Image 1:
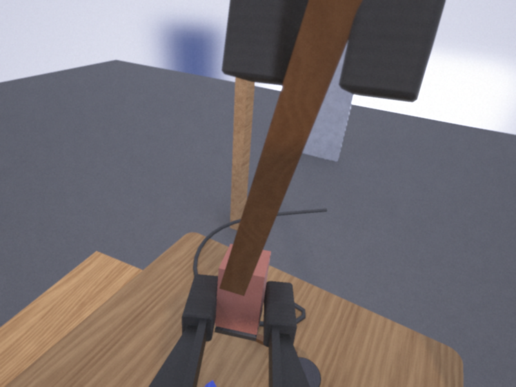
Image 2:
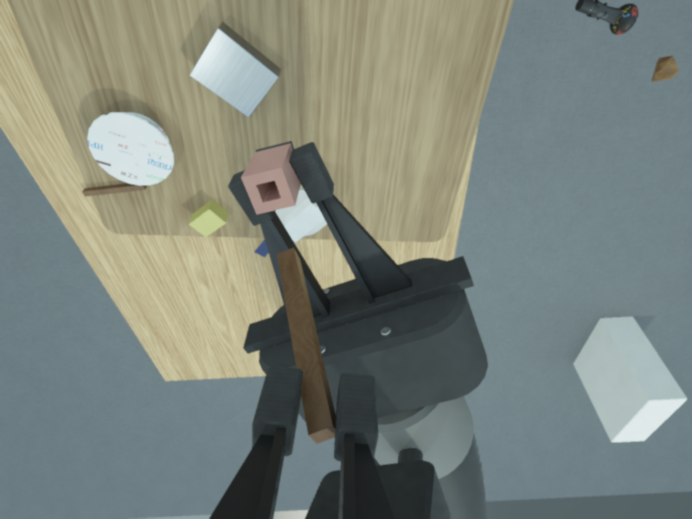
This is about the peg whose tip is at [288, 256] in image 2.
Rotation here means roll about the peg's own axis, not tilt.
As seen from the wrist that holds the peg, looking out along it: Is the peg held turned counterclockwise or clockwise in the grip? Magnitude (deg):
Counterclockwise, 21.9°
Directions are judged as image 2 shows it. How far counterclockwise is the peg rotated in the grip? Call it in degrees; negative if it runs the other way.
+21.9
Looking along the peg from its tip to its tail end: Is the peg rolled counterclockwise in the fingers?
No
